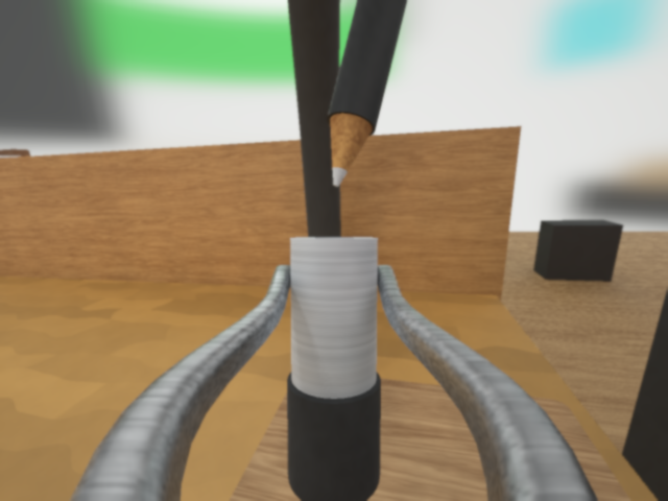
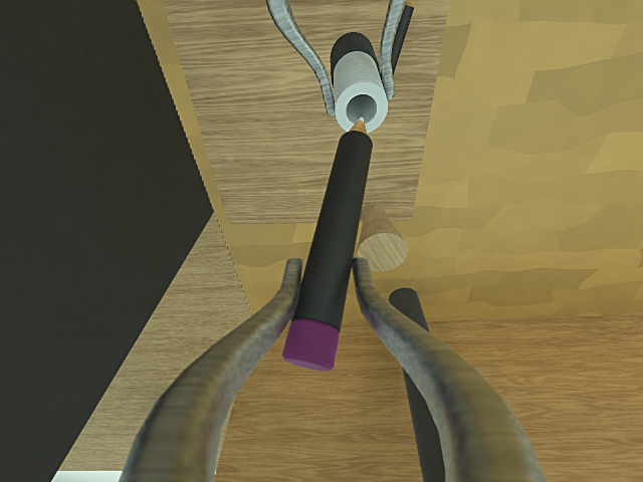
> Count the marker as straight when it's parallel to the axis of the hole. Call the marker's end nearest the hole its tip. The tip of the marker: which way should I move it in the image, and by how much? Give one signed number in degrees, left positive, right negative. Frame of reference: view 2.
14°
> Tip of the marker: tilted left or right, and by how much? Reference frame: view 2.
Right by 14°
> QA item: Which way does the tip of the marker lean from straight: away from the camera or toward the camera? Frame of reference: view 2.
The tip leans 6° toward the camera.
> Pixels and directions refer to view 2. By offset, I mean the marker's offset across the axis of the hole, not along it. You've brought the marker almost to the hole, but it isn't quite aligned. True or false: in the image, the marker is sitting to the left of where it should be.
True
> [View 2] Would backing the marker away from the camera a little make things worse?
No
